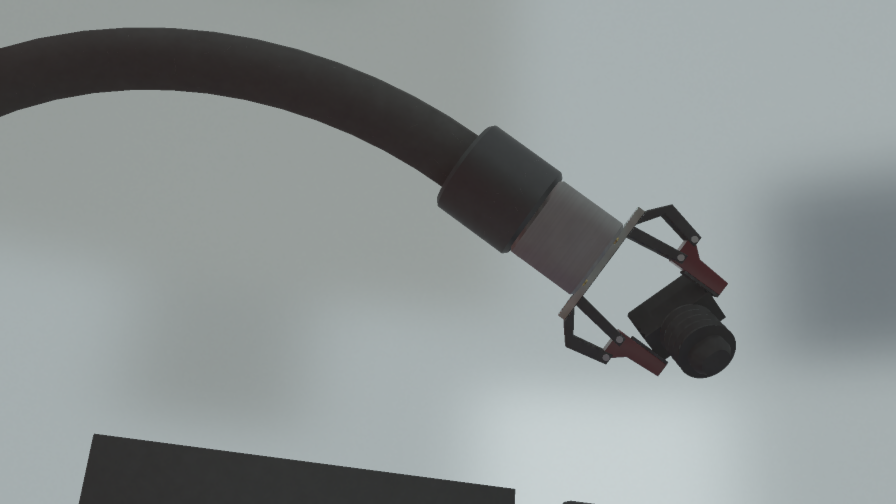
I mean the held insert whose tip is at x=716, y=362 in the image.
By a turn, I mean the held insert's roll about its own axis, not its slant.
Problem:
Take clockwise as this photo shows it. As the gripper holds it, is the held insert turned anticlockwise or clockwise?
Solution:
Clockwise
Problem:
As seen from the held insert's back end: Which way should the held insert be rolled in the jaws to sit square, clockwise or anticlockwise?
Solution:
Clockwise
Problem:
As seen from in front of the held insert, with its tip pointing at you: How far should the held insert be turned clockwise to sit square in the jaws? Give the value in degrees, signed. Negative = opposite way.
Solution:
-16
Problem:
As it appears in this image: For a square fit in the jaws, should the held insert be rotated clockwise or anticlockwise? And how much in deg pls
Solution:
Anticlockwise, 16°
